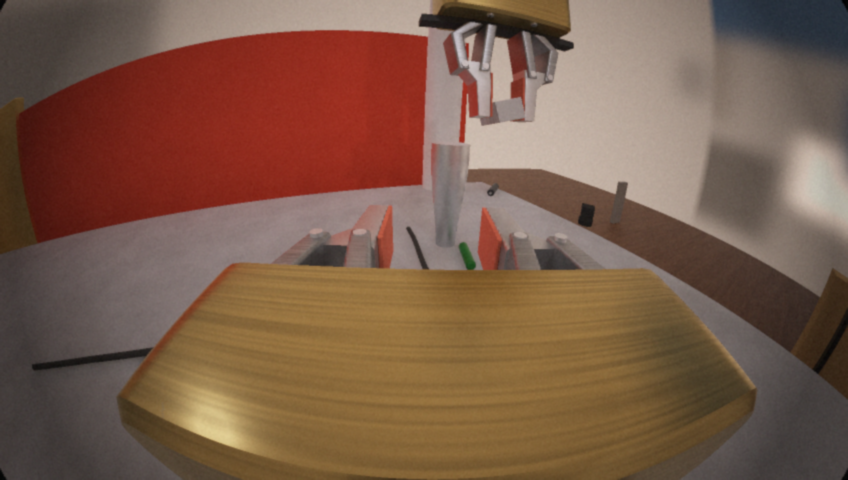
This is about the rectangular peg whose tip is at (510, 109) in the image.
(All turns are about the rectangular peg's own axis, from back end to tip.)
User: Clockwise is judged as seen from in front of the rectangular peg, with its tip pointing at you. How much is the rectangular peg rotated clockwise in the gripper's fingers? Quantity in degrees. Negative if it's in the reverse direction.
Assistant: -16.1
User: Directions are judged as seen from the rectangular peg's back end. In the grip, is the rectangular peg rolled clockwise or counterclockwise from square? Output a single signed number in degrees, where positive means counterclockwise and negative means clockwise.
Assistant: -16.1
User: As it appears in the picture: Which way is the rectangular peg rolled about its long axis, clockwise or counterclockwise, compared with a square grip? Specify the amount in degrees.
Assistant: counterclockwise, 16.1 degrees
